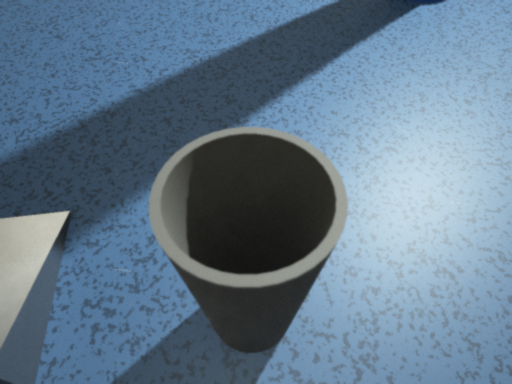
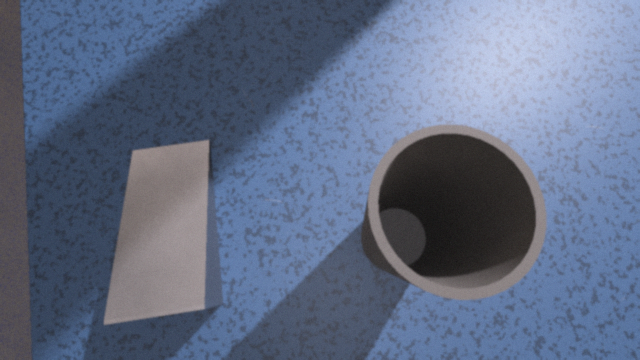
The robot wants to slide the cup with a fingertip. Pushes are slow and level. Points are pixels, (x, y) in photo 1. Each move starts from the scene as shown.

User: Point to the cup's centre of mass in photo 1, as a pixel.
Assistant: (250, 269)

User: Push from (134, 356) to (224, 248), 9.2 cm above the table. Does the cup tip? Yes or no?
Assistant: Yes

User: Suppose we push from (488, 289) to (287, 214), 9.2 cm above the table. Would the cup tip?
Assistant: Yes.
